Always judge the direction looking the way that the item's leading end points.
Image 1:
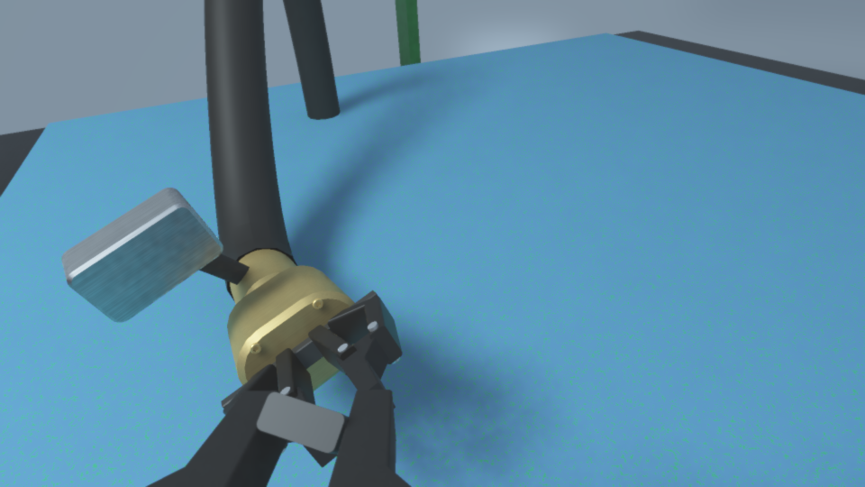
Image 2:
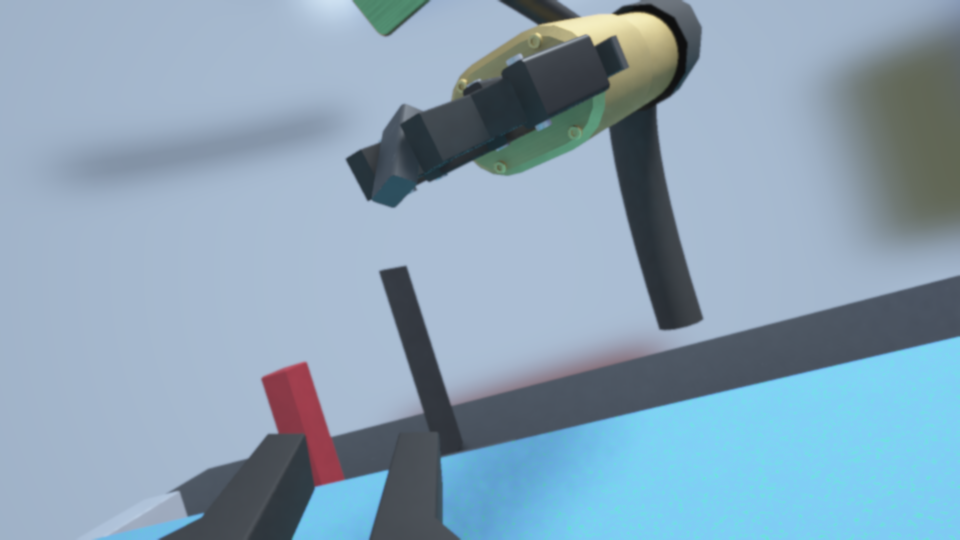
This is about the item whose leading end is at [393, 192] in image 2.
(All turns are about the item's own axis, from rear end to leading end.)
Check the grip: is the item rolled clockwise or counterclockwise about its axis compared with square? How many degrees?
clockwise, 17°
